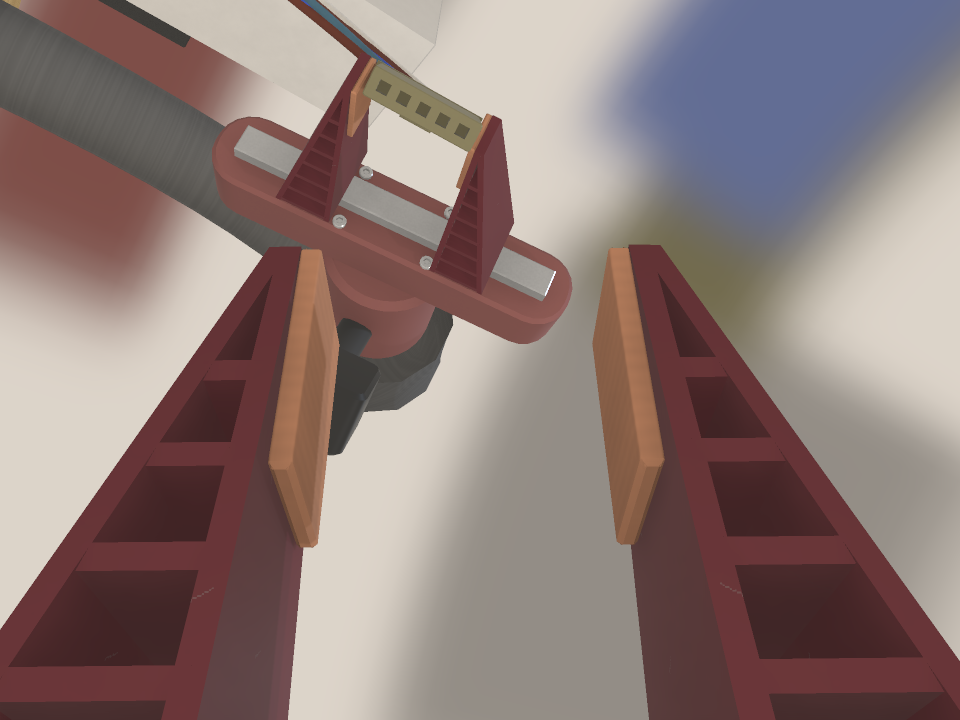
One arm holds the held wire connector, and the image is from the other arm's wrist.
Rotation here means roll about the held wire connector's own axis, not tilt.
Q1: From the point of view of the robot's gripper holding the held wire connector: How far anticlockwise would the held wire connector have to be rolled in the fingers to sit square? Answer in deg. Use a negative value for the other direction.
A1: -4
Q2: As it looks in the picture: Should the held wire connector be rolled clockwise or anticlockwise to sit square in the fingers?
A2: anticlockwise
